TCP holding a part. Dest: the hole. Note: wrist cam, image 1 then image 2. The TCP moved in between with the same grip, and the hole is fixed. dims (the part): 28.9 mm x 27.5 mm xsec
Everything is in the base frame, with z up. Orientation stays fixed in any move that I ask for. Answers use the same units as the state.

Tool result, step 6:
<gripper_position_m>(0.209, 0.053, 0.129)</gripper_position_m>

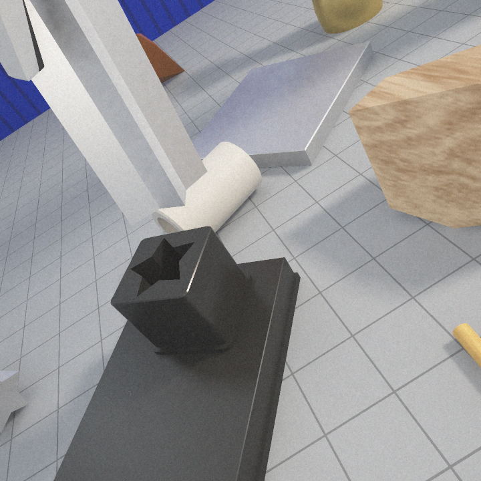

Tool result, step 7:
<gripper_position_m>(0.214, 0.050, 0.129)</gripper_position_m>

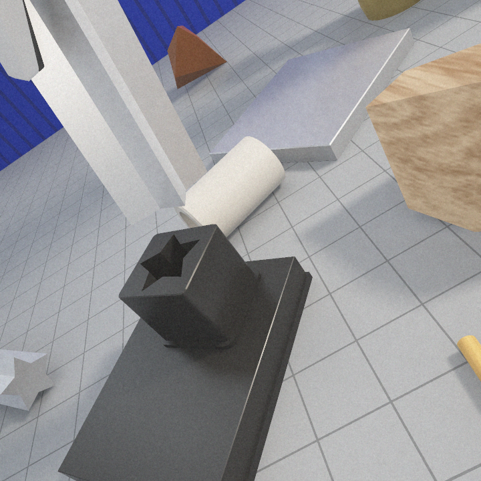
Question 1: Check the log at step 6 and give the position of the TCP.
(0.209, 0.053, 0.129)

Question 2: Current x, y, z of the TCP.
(0.214, 0.050, 0.129)

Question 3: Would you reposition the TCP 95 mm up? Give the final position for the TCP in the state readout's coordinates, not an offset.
(0.214, 0.050, 0.224)
